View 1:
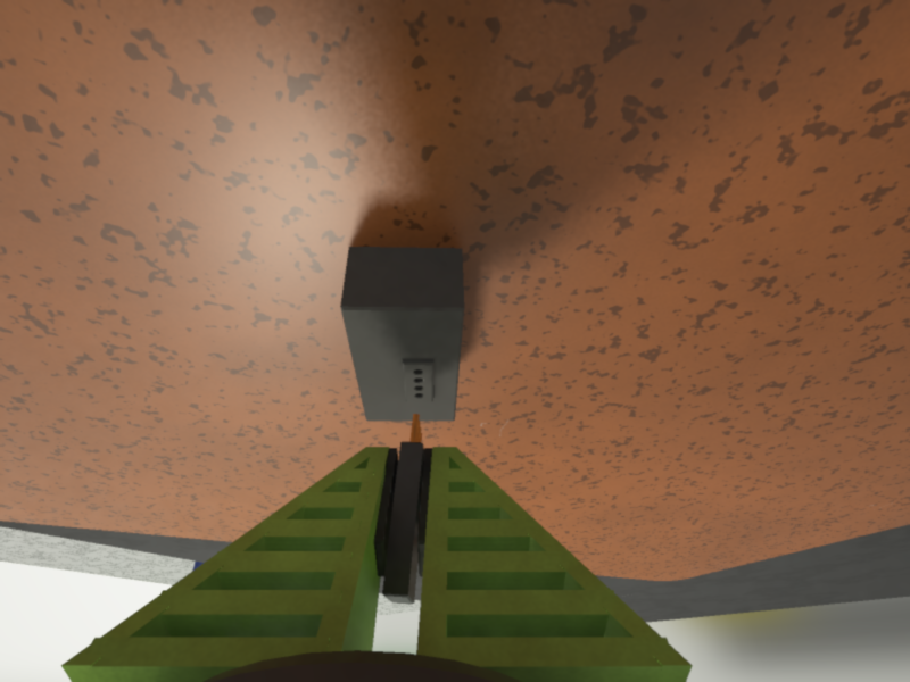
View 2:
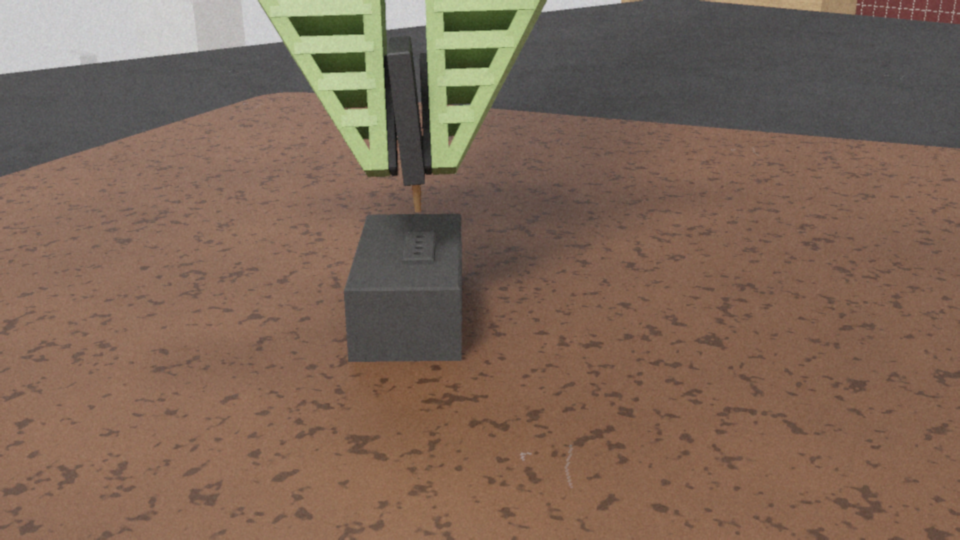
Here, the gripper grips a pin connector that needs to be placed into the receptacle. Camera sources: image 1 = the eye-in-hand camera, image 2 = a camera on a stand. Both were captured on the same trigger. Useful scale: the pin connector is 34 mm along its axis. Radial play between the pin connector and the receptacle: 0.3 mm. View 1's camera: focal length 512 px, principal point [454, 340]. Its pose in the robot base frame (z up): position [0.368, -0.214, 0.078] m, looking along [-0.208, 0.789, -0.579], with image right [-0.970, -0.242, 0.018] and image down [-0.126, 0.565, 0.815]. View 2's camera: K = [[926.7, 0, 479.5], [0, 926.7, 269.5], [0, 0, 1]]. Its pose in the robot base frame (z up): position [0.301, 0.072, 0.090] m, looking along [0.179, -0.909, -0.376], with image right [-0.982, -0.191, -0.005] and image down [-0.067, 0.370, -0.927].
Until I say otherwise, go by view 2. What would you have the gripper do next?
Tilt the pin connector's rear end 4.7° to the right and 3.8° away from the viewer, pivoting on its tip. Twist it 2.2° clockwise, as seen from its rear end. Then push it straight in.
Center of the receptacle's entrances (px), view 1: [418, 384]
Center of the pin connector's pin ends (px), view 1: [417, 424]
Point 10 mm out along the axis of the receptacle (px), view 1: [417, 424]
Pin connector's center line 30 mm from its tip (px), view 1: [401, 574]
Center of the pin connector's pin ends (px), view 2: [418, 202]
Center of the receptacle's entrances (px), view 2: [419, 244]
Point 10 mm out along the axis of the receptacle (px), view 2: [418, 201]
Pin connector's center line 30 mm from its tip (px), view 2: [401, 65]
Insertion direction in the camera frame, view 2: [0.01, 0.93, 0.38]
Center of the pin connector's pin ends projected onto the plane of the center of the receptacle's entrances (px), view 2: [419, 244]
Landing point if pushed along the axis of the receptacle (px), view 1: [418, 385]
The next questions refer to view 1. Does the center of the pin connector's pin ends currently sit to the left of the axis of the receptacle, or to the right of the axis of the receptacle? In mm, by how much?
0 mm
